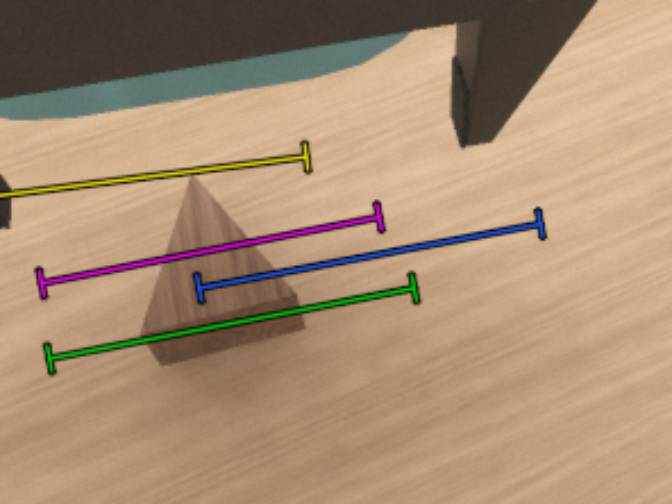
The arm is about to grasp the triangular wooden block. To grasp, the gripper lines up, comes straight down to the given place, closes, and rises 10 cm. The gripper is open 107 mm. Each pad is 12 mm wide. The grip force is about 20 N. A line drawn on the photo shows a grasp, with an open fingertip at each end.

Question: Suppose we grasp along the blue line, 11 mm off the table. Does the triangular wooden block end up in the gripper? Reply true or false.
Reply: false
